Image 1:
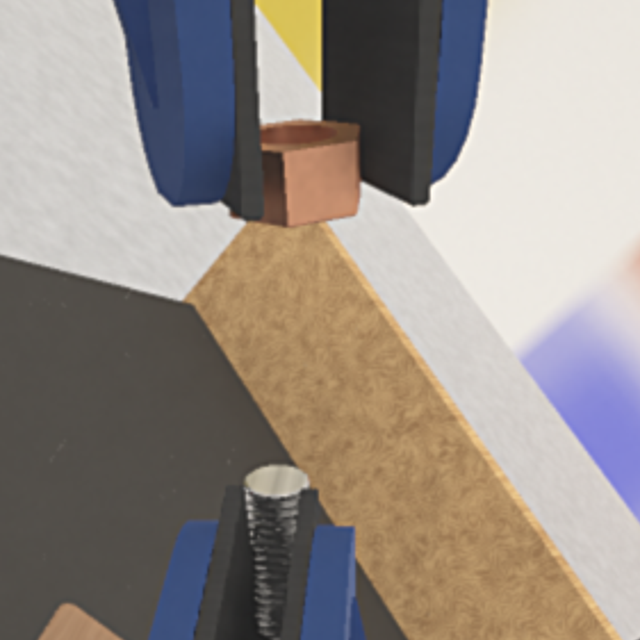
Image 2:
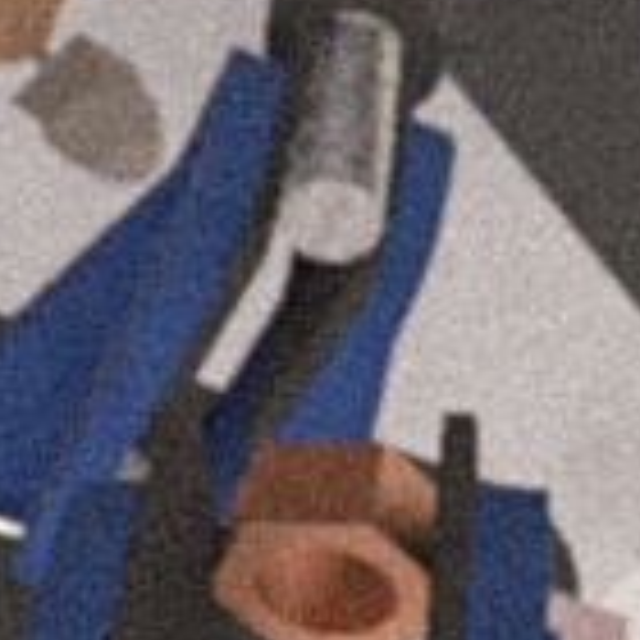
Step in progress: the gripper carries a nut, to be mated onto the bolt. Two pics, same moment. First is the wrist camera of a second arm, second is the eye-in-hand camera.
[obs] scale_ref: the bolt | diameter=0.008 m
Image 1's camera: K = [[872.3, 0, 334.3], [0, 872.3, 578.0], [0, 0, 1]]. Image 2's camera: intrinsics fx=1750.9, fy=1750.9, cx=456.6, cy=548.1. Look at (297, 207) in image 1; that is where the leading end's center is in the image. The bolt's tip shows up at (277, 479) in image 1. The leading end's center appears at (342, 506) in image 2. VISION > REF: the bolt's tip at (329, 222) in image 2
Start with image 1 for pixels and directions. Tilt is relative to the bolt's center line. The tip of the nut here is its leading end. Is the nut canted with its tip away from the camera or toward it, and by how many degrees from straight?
Tip away from the camera, 3.0°
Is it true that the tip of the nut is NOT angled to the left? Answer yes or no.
yes
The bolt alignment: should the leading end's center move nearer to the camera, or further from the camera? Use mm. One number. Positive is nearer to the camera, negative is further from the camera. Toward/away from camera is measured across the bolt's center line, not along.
3
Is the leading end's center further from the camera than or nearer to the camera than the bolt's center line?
Further
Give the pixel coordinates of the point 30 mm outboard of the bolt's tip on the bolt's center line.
(265, 213)
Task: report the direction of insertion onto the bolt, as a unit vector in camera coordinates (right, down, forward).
[0.00, 0.82, 0.57]
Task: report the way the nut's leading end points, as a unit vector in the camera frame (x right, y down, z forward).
[0.04, 0.79, 0.62]
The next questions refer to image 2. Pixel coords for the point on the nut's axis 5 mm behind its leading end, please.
(330, 568)
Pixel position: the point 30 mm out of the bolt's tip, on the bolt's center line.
(282, 523)
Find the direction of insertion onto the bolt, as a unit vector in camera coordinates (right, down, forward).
[0.05, -0.76, 0.65]
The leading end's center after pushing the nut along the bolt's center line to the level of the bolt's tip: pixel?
(380, 204)
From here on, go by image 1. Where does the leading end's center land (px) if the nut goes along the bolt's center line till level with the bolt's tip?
(303, 467)
